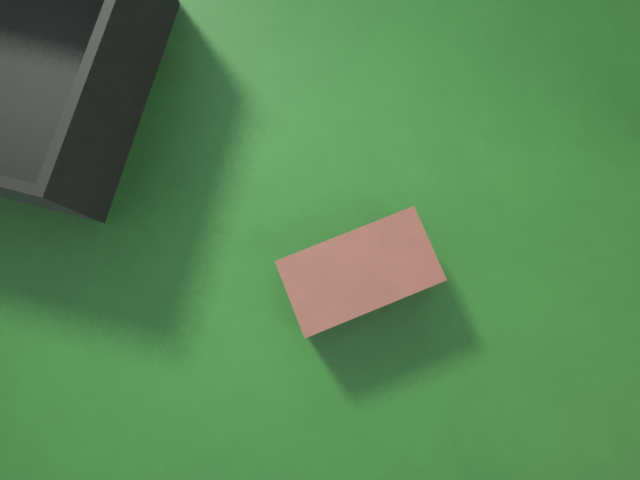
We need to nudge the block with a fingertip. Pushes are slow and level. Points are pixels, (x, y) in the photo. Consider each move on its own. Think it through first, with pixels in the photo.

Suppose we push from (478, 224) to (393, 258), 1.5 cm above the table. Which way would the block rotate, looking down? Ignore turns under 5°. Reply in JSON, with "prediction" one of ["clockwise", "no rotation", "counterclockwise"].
Center of mass: (358, 273)
The line of the push goes through the center of mass.
That leaves almost no lever to turn it.
Answer: {"prediction": "no rotation"}

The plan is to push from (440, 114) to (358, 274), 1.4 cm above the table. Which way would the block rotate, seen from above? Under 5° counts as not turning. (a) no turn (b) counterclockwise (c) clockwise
Center of mass: (358, 273)
The line of the push goes through the center of mass.
The fingertip meets that side 50° from head-on, so it slides along it, and the force ends up left of the center of mass.
That turns it clockwise.
Answer: c

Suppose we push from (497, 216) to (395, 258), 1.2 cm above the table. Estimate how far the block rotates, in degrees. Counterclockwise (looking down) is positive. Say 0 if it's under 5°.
Center of mass: (358, 273)
The line of the push goes through the center of mass.
That leaves almost no lever to turn it.
Answer: 0

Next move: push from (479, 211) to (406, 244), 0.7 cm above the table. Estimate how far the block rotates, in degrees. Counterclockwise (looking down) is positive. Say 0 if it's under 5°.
Center of mass: (358, 273)
Looking along the push, its line passes 0.3 cm right of the center of mass.
That leaves almost no lever to turn it.
Answer: 0
